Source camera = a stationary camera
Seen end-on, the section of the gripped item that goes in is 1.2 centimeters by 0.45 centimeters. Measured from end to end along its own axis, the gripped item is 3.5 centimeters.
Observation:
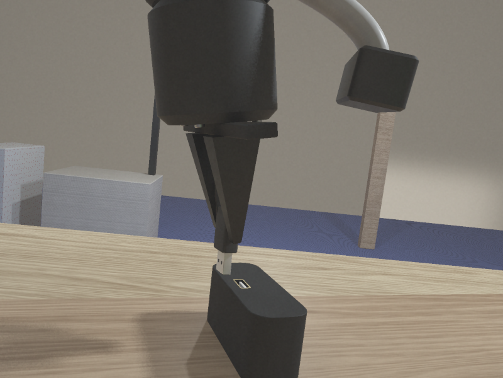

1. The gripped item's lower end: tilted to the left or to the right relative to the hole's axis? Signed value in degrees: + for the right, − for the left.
1
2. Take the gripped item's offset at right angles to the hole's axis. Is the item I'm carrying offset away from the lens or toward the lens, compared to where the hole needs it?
It's offset toward the lens.
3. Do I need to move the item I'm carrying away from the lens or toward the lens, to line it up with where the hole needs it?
I need to move it away from the lens.
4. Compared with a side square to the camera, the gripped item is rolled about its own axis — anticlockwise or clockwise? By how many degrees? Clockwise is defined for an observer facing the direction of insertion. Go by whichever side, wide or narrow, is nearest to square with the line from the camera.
Anticlockwise, 19°
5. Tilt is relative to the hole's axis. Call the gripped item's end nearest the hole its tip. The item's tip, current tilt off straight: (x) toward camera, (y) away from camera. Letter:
x
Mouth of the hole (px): [241, 283]
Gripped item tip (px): [223, 272]
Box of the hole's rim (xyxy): [233, 279, 250, 288]
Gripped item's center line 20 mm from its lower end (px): [226, 235]
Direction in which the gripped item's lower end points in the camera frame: [-0.09, 1.00, 0.02]
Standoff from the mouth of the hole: 7.9 mm
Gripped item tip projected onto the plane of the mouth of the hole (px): [221, 285]
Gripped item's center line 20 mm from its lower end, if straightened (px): [227, 236]
